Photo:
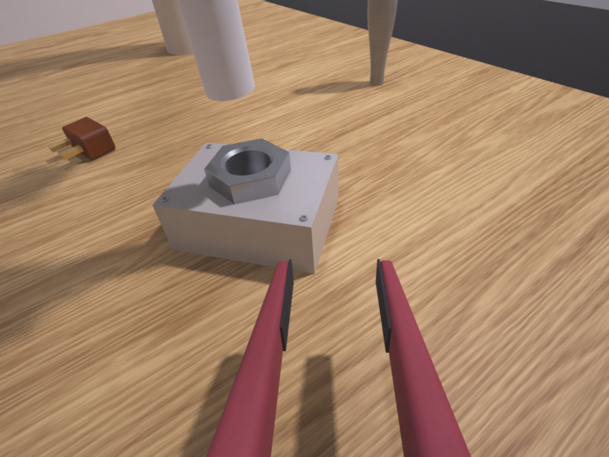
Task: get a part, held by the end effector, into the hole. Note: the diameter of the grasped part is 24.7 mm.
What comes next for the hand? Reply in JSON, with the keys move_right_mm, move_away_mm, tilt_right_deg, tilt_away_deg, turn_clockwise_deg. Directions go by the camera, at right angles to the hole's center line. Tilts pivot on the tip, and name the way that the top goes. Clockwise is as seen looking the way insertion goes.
{"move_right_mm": 1.3, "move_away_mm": 5.0, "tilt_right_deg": 3, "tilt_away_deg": 0, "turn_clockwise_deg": 0}
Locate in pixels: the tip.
(230, 89)
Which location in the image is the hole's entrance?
(247, 159)
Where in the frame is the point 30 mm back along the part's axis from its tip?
(213, 23)
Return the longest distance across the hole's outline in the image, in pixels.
46 px
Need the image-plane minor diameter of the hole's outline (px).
25 px
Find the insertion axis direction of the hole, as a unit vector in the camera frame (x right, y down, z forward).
[0.07, 0.72, 0.69]
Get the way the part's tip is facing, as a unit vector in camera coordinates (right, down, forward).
[0.11, 0.71, 0.70]
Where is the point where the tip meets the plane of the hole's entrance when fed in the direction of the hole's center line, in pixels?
(246, 164)
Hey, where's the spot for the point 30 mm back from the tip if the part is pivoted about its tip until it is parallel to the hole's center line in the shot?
(216, 22)
